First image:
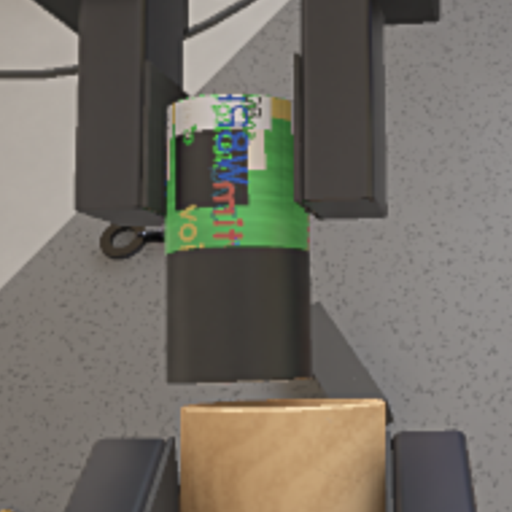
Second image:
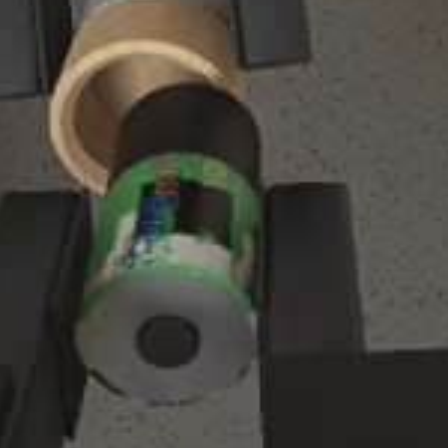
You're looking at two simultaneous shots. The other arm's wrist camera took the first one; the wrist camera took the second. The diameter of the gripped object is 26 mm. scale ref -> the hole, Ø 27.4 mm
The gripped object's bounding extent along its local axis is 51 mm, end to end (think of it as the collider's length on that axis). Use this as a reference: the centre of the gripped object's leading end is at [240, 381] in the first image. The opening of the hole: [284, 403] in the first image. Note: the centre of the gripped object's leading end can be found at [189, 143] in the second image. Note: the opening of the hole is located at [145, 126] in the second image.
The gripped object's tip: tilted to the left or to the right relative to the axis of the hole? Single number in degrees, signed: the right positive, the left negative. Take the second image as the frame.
-1
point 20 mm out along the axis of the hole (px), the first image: [284, 290]
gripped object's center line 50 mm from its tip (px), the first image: [237, 111]
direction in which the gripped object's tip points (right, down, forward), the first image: [0.04, 0.99, -0.15]
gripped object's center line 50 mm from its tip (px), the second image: [168, 338]
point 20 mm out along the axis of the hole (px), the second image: [132, 190]
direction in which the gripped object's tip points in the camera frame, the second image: [-0.06, -0.39, 0.92]
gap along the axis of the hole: 0.0039 m
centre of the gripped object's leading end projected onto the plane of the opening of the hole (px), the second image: [191, 132]
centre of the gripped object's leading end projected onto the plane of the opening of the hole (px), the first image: [240, 403]
